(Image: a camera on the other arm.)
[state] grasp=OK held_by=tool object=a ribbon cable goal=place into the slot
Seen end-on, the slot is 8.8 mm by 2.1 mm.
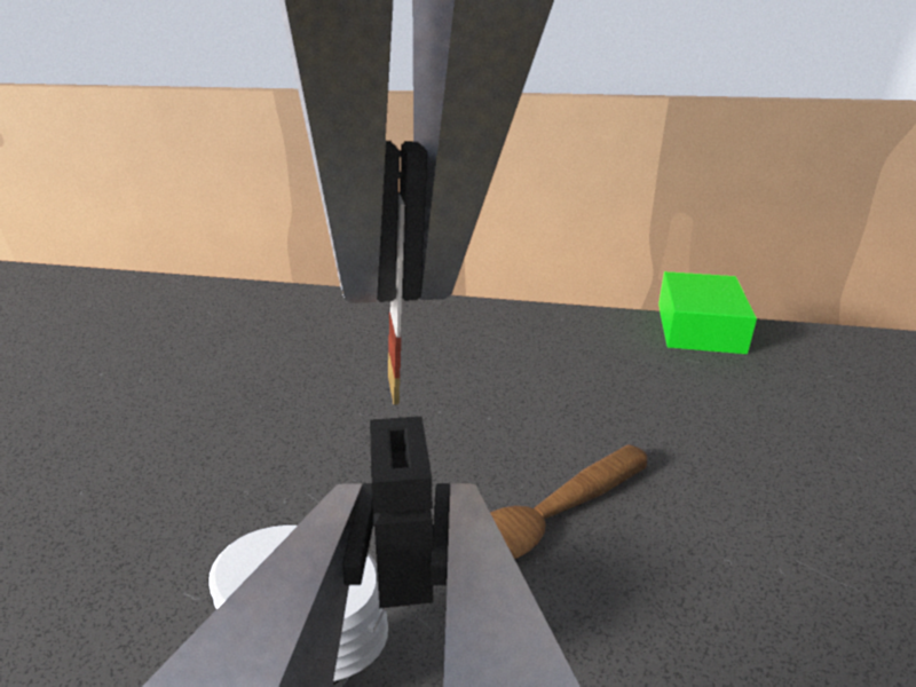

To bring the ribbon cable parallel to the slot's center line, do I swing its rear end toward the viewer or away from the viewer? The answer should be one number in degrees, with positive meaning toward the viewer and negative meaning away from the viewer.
-1
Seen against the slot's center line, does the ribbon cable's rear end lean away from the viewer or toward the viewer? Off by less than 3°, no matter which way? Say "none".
none
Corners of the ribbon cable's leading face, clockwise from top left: [388, 376], [393, 375], [399, 404], [393, 404]
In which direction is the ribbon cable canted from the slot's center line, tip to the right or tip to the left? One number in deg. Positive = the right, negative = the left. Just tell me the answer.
-3
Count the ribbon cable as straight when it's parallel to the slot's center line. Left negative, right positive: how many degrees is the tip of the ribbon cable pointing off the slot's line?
-3°
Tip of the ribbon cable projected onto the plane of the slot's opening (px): [395, 429]
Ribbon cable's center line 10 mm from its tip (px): [395, 324]
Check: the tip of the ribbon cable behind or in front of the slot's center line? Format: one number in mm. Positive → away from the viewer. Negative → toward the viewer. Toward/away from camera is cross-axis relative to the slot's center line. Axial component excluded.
4.1
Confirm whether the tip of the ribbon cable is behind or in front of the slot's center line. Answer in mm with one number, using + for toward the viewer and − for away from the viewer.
-4.1
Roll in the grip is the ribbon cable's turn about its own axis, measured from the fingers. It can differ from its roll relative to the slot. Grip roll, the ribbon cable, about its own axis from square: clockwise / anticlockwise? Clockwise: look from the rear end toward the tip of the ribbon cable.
Clockwise
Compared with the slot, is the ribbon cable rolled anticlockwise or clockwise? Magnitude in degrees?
Anticlockwise, 3°
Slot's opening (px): [398, 446]
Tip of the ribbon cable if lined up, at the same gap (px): [397, 405]
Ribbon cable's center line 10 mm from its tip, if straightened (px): [390, 323]
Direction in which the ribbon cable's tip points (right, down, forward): [-0.07, 0.89, 0.45]
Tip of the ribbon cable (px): [393, 389]
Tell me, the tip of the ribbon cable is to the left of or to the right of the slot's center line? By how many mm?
Left, 0.4 mm
